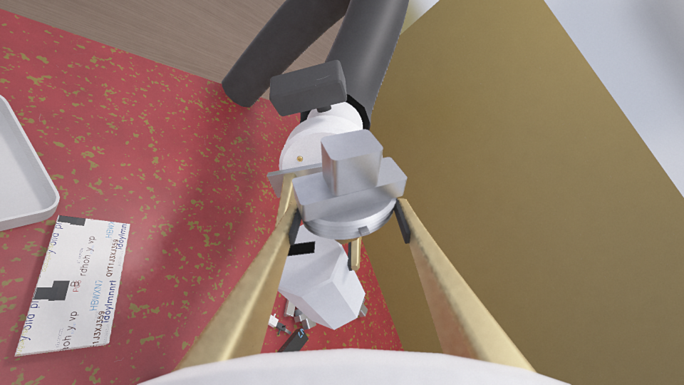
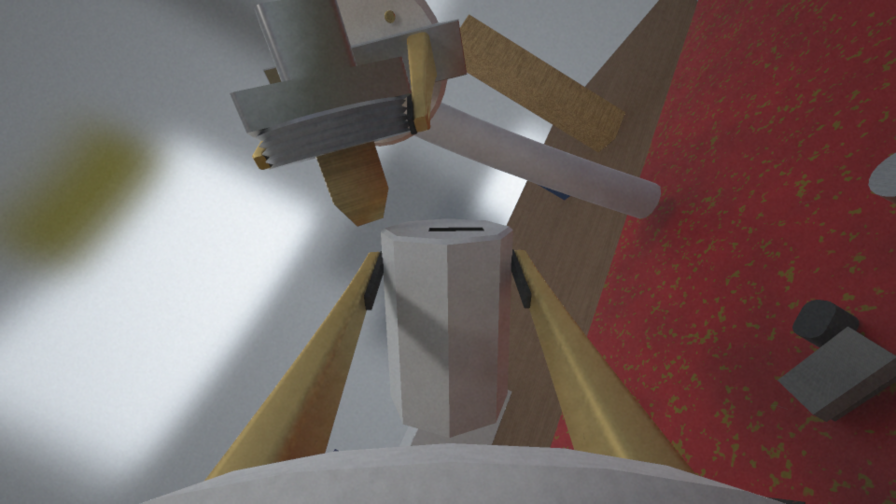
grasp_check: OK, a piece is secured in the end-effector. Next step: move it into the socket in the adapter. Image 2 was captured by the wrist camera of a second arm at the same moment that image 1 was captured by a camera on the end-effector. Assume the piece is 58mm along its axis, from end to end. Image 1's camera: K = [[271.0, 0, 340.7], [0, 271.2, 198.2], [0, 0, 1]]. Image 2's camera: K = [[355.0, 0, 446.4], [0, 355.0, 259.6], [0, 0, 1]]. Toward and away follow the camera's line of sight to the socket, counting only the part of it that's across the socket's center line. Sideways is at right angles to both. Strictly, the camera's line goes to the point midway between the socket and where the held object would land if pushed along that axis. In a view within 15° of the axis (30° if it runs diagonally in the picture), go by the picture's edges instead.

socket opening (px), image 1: (299, 248)
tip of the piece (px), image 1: (347, 239)
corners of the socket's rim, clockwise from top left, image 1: (285, 244), (315, 241), (314, 253), (283, 256)
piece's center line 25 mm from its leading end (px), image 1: (348, 206)
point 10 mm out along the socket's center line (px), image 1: (292, 239)
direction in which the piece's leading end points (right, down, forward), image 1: [-0.01, 0.71, 0.71]
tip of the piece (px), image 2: (369, 221)
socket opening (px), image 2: (456, 229)
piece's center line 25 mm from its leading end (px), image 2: (341, 140)
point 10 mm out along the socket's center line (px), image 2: (455, 197)
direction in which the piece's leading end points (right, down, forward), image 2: [0.25, 0.91, 0.33]
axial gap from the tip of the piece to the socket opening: 3 mm
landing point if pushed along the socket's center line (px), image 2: (370, 230)
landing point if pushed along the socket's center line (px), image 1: (348, 242)

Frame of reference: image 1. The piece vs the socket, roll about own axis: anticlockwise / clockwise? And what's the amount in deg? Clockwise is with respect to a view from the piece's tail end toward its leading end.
20.6° anticlockwise

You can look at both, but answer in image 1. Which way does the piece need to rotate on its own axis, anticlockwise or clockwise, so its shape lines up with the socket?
clockwise

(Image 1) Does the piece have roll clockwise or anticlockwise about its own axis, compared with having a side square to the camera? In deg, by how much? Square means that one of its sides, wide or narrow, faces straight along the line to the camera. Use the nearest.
22.8° anticlockwise

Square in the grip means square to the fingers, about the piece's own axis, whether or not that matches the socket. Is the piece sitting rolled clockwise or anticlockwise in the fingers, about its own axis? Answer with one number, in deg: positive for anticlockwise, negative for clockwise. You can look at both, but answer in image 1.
20.6

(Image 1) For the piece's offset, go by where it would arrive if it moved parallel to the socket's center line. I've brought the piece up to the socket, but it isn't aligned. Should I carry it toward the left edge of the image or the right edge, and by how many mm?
The left edge, 24 mm

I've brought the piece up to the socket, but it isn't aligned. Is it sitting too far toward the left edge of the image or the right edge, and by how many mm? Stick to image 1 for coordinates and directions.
The right edge, 24 mm

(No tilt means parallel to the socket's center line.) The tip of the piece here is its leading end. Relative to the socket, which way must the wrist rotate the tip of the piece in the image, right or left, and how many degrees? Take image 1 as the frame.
Right, 15.0 degrees

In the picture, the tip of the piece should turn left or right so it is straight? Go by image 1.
right
